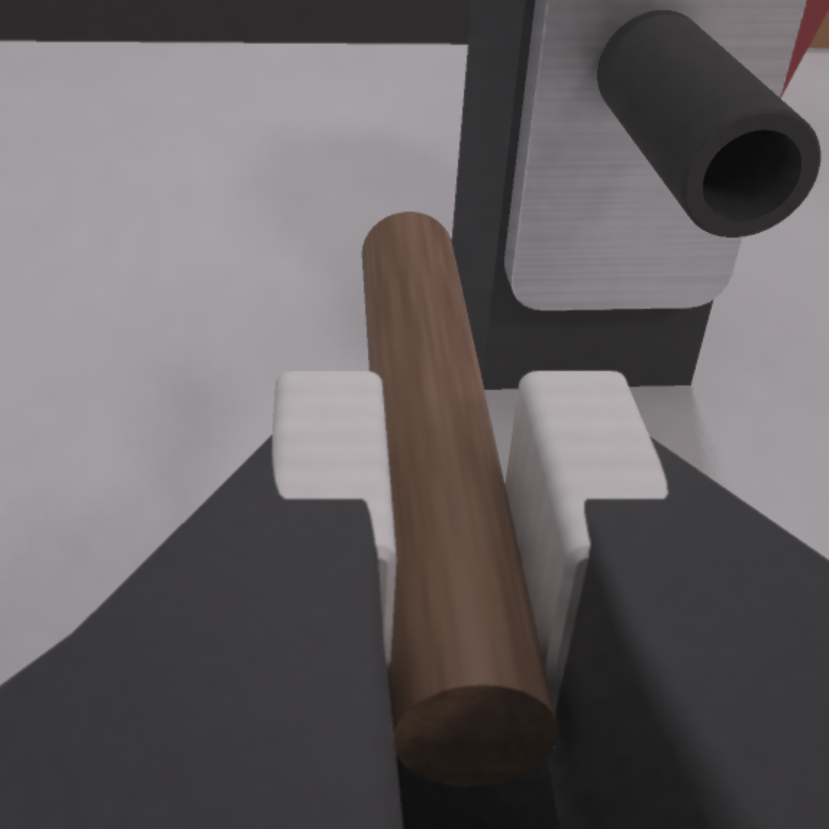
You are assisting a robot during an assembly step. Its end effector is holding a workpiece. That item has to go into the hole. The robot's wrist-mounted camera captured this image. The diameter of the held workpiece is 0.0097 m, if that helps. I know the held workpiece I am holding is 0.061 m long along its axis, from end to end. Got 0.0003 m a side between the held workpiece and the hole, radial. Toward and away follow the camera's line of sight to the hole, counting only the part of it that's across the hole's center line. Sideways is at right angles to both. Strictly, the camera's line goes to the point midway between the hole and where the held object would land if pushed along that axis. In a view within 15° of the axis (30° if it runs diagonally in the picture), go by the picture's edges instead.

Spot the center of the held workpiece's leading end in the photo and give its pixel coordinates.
(407, 253)
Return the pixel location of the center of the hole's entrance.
(751, 177)
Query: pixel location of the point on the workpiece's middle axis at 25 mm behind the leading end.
(426, 388)
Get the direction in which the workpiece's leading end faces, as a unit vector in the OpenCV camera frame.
[0.00, -0.60, 0.80]
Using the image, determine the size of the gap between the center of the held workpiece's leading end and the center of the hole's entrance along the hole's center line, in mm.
2.8
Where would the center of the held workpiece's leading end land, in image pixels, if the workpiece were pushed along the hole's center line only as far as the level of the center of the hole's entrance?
(404, 241)
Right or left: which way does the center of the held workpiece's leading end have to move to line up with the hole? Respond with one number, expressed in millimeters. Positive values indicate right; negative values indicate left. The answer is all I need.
34.2
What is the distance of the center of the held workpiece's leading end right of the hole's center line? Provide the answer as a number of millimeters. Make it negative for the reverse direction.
-34.2
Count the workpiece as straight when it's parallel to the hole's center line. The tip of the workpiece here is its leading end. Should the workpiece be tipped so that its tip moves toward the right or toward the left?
Its tip should move toward the left.
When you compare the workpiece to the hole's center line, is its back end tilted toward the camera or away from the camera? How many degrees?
1 degree toward
